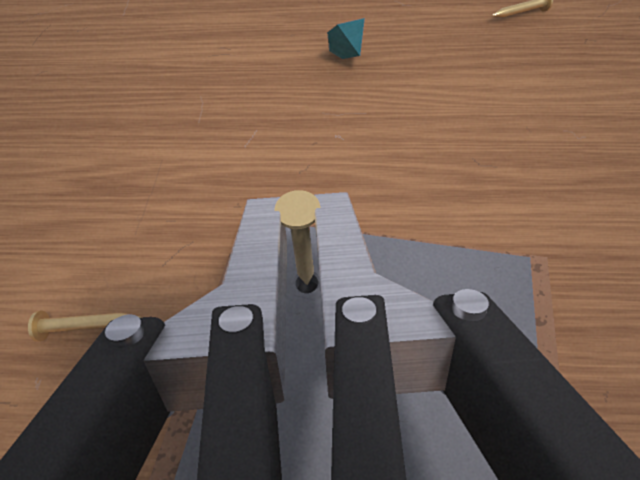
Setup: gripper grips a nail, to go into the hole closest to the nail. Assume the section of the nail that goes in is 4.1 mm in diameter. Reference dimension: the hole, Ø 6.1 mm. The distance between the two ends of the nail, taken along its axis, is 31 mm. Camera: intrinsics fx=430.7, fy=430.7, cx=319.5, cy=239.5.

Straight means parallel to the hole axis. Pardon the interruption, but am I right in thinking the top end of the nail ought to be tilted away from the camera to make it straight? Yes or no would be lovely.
No

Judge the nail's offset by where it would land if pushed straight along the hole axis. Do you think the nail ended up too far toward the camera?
Yes

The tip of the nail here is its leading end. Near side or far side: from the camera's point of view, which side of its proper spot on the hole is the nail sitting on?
Near side
